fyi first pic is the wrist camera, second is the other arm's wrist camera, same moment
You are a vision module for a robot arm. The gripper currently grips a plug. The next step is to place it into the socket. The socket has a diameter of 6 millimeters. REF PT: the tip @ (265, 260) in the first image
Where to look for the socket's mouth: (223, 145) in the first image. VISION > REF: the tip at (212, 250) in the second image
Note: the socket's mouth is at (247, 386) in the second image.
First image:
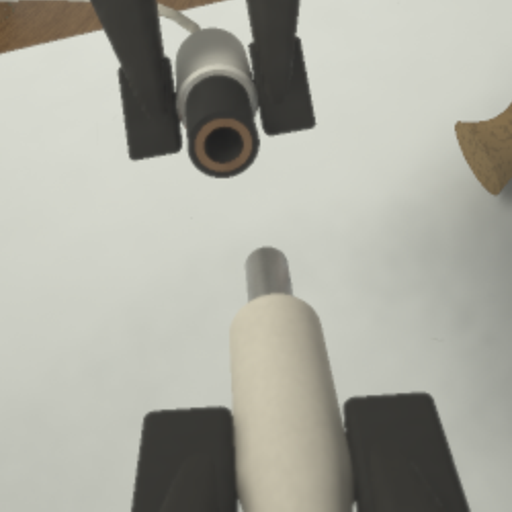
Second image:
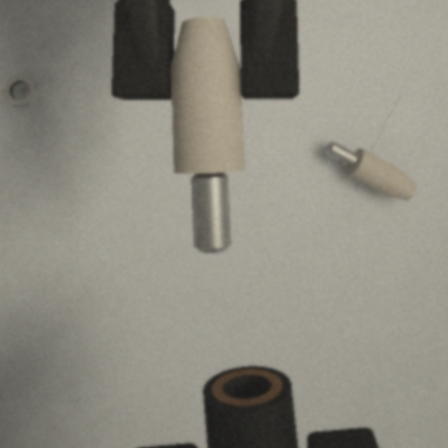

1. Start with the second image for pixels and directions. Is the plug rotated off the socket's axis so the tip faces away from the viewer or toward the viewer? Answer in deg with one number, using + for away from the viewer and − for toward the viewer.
-1
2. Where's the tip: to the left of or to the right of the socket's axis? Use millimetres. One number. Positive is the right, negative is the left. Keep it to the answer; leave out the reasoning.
-2.9
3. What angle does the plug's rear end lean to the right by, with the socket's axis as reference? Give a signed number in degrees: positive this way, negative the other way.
3
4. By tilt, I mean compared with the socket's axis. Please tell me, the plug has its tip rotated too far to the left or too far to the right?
Too far to the left.
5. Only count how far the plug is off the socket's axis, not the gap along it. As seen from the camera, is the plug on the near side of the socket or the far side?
far
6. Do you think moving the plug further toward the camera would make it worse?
No
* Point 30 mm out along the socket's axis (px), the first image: (247, 306)
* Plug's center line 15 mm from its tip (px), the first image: (280, 366)
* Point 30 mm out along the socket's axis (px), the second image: (223, 134)
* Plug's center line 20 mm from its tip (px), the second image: (207, 109)
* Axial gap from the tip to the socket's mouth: 14.0 mm
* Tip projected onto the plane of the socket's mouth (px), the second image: (221, 357)
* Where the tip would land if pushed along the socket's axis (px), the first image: (252, 193)
